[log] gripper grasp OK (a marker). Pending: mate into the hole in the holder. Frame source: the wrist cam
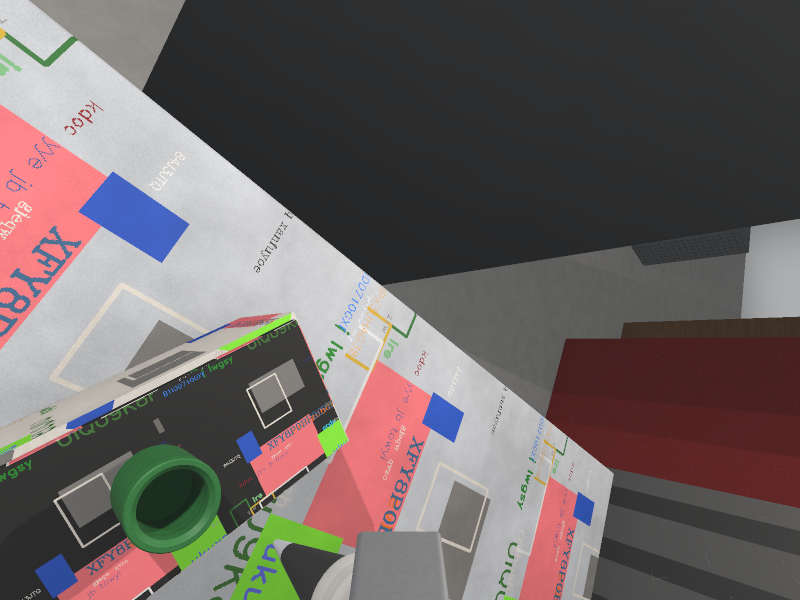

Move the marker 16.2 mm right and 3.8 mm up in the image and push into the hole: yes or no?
No. That move goes the wrong way. Tilt the marker's back end 2° right, pivoting on its leading end. Shift the marker 16.2 mm left and 3.8 mm up in the image. Then slide it straight in.
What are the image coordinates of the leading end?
(276,543)
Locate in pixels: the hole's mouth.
(175,505)
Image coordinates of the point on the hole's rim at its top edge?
(177,470)
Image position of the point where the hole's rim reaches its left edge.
(136,513)
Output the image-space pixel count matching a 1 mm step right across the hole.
3.6
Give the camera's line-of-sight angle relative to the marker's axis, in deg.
31°
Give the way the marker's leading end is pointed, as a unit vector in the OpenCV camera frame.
[-0.62, 0.09, 0.78]
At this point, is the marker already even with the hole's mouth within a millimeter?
No
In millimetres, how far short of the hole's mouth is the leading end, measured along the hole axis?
35.7 mm
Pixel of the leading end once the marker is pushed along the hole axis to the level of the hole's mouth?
(228,505)
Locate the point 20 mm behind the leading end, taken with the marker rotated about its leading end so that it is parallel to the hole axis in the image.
(313,572)
